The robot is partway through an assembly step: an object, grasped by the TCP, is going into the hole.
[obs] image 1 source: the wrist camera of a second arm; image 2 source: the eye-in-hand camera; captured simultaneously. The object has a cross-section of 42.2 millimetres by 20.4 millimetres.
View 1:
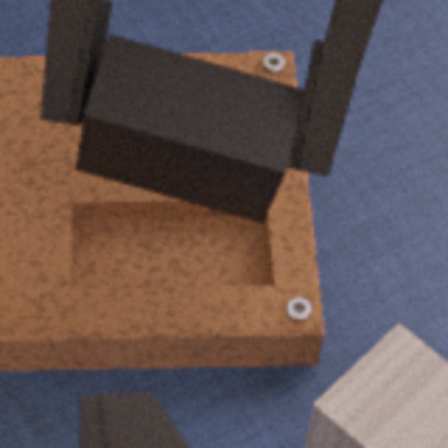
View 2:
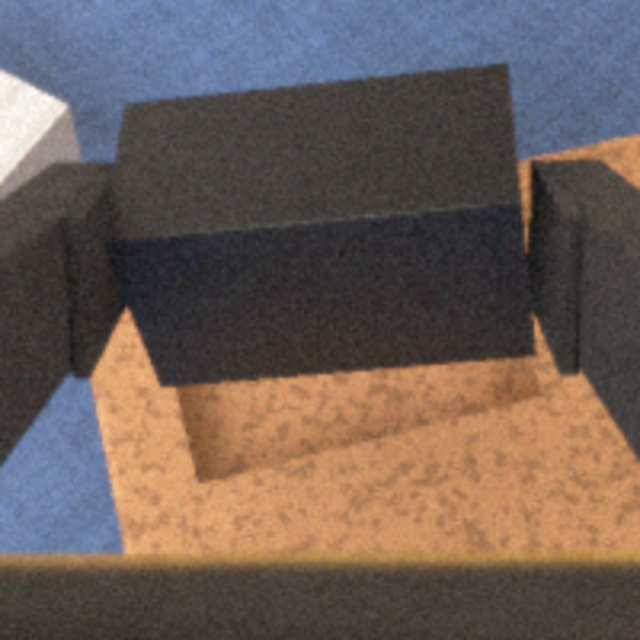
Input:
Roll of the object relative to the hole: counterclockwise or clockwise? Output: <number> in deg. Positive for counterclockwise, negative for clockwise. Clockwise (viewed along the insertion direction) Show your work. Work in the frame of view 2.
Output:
Across its lower end, its midline runs from (169, 318) to (530, 285)
Matched to the hole, that would run from (171, 355) to (520, 249)
So it's rolled about 15° clockwise
So: -15
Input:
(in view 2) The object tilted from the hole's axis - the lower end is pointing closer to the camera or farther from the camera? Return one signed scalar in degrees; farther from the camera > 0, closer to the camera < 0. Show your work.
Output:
If it were straight, the object would be seen about 30° from end-on
It's seen about 40° from end-on
Its top leans 40 - 30 = 10° farther from the camera, so its lower end points closer to the camera
So: -10
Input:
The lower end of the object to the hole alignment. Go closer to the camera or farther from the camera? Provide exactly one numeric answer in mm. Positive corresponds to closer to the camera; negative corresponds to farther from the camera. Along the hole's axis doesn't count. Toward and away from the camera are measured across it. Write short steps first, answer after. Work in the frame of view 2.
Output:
View 2: lower end at (347, 302), hole at (349, 358)
View 1: lower end at (180, 157), hole at (171, 243)
Let g be the gap along the axis, d the offset away from view 2's camera, and s the offset to the right in view 2
s ≈ -0.2 mm
In view 2 it looks 6.5 mm out along the axis: 0.47 g + 0.88 d = 6.5
In view 1 it looks 18.9 mm out along the axis: 0.57 g - 0.8 d + 0.17 s = 18.9
Solving: g = 24.9 mm, d = -5.9 mm
So: -5.9
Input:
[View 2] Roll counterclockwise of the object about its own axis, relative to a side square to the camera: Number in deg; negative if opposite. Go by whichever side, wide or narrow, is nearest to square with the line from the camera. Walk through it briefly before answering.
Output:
Across its lower end, its midline runs from (169, 318) to (530, 285)
Square to the camera, that would run from (169, 345) to (524, 258)
So it's rolled about 11° clockwise
So: -11
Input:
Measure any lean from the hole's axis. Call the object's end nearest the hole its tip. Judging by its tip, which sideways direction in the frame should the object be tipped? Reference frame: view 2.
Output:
Left
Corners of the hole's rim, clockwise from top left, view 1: (71, 203), (266, 199), (274, 285), (71, 289)
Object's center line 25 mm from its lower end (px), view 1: (196, 102)
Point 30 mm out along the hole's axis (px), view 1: (173, 163)
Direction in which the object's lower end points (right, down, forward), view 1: [-0.07, 0.29, 0.96]
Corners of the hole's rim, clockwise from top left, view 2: (159, 321), (485, 244), (544, 395), (197, 484)
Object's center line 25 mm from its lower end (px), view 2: (310, 151)
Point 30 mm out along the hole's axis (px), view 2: (349, 236)
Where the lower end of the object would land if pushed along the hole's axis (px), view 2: (347, 398)
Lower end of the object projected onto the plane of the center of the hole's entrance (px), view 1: (177, 223)
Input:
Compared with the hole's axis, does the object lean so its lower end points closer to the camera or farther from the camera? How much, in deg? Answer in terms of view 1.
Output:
Farther, 11°
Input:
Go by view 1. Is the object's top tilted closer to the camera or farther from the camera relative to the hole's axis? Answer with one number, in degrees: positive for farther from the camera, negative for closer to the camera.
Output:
-11
